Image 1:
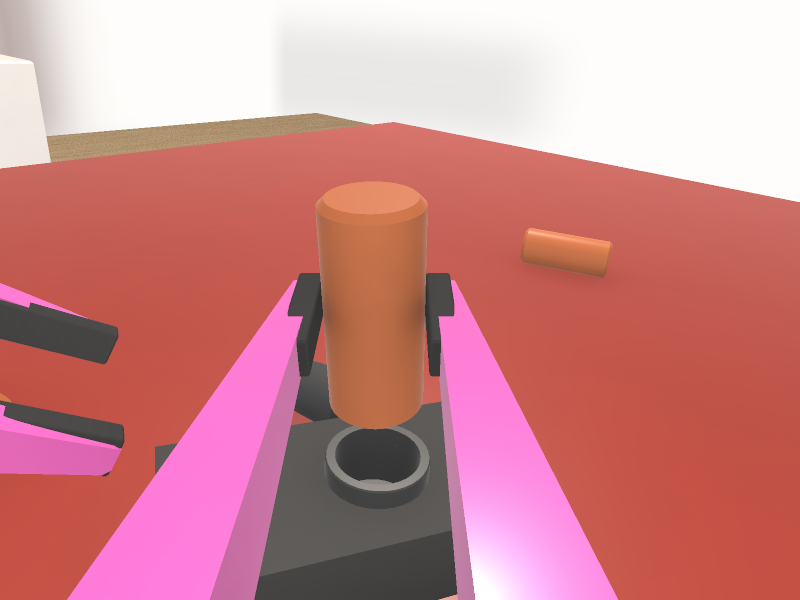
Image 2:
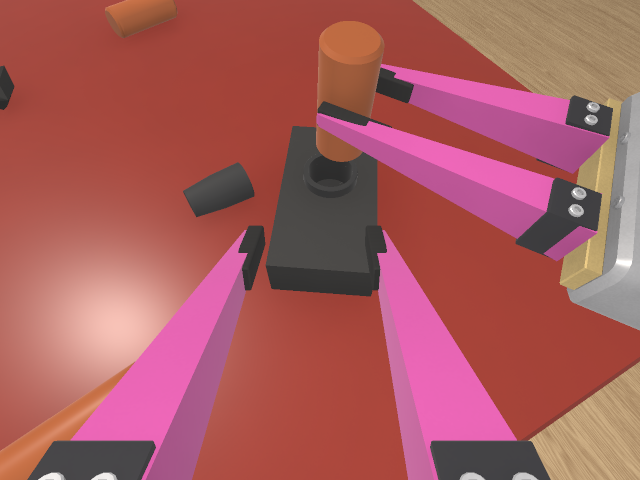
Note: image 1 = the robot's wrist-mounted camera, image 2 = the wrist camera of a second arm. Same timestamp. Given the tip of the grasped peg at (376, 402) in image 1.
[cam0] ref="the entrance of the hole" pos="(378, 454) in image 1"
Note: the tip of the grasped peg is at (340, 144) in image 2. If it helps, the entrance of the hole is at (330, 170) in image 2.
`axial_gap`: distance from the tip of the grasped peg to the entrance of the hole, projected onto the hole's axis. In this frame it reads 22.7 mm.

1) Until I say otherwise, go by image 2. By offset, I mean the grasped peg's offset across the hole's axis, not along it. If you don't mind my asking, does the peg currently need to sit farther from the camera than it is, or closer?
farther

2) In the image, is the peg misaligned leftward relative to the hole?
No

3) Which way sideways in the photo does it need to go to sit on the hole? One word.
left

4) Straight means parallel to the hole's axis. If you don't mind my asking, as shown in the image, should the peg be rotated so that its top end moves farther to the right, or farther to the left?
Its top end should move 2° farther to the left.

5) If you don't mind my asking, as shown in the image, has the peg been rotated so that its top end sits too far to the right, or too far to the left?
Its top end sits 2° too far to the right.

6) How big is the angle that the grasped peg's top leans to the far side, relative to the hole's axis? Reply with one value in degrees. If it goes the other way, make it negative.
-6

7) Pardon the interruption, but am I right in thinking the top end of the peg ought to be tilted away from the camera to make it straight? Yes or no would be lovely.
Yes
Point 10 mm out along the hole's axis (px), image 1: (380, 427)
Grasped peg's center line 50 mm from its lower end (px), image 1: (372, 234)
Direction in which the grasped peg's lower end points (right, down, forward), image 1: [0.00, 0.87, 0.49]
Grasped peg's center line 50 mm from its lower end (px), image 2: (349, 59)
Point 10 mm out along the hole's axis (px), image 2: (330, 157)
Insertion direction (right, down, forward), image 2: [-0.02, 0.55, 0.84]
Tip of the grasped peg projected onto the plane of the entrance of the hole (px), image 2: (338, 175)
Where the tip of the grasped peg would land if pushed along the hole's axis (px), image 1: (371, 466)
